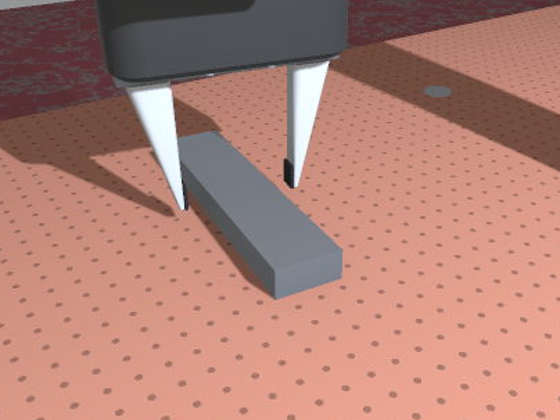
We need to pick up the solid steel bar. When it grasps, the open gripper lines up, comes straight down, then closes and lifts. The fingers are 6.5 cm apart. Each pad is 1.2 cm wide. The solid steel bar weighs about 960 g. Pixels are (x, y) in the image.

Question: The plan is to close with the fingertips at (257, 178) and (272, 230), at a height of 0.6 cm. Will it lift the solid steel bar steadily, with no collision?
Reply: No
